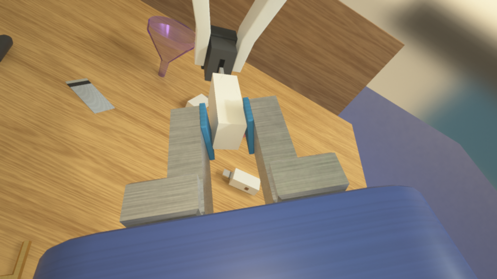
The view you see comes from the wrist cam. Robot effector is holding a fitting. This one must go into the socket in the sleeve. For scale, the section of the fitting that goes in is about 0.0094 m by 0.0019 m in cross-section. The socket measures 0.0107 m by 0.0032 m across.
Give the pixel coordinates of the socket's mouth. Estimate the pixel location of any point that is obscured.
(220, 67)
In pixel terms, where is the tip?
(219, 74)
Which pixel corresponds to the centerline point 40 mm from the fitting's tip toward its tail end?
(227, 127)
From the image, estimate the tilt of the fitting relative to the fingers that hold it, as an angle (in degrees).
0 degrees
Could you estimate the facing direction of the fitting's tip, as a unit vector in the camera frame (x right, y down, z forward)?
[-0.16, -0.77, 0.62]
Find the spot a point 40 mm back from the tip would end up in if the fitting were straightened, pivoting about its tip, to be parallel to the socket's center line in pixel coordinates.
(227, 127)
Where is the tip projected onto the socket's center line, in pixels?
(221, 77)
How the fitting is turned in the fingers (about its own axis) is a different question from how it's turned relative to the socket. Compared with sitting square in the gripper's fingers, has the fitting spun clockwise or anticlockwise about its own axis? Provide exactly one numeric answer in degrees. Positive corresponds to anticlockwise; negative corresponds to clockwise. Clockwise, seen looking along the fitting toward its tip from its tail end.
-17
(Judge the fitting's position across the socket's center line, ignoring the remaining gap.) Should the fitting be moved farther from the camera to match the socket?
Yes
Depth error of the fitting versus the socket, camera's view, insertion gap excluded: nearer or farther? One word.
nearer
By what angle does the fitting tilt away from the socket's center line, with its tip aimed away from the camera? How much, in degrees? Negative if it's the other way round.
0
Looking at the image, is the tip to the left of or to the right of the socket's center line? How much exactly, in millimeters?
Left, 0.9 mm
